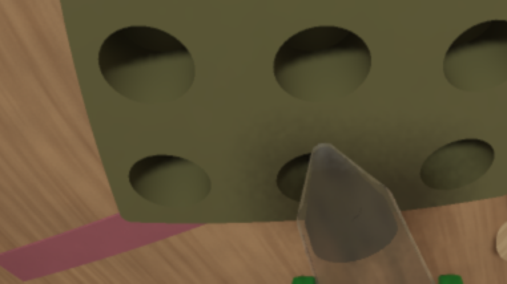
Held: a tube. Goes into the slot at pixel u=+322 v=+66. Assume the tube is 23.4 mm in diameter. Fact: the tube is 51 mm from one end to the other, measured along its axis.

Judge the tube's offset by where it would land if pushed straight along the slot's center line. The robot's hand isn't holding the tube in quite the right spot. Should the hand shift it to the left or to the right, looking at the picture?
It should shift it to the right.

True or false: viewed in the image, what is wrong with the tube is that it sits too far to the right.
False

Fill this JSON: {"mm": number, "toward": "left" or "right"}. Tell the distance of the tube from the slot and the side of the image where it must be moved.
{"mm": 4.0, "toward": "right"}

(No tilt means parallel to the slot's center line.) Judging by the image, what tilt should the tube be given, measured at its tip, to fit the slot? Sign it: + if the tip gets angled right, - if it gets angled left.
7°

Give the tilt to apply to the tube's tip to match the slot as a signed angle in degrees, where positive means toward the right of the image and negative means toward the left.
+7°

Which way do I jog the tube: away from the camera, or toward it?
toward

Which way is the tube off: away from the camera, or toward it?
away

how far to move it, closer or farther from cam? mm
closer, 19.1 mm
